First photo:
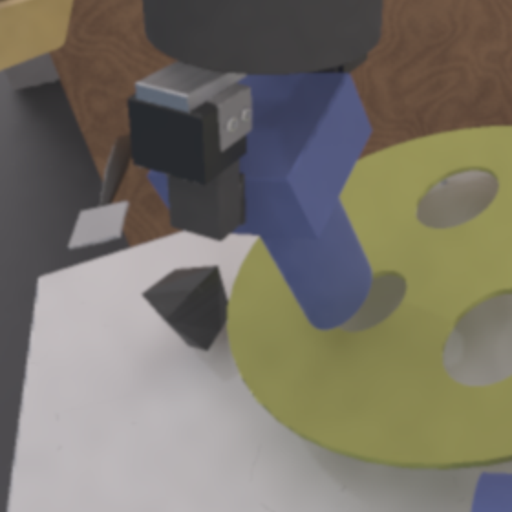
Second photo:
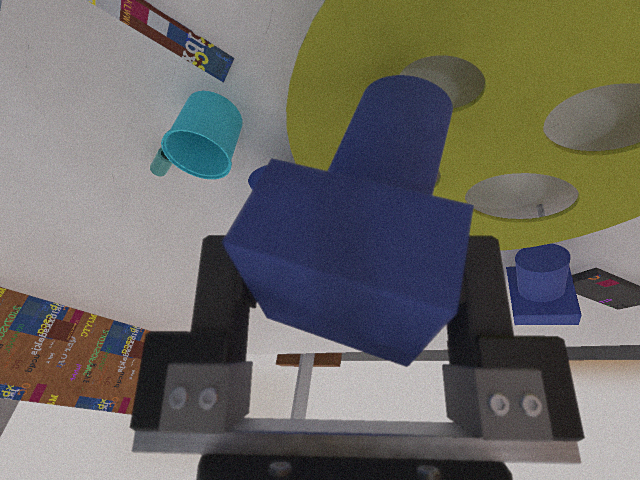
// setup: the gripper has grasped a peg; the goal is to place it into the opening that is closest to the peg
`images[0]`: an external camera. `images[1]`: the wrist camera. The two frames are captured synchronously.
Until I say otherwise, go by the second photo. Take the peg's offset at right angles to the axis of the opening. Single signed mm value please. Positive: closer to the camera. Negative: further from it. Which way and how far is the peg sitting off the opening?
8.0
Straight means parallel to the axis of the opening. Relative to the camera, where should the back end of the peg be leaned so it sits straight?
Away from the camera
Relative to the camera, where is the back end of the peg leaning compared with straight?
Toward the camera
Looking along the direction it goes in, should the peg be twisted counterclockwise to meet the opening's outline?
No.
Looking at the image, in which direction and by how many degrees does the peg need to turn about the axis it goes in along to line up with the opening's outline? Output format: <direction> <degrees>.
clockwise 11.1
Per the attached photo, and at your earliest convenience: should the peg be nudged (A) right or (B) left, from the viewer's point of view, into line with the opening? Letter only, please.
A
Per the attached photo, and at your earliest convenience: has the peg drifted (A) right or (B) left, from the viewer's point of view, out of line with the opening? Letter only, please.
B
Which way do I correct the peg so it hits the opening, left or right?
right
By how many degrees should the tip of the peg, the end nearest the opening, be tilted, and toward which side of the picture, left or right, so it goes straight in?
11.1° to the left
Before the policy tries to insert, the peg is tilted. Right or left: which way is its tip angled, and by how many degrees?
Right, 11.1 degrees
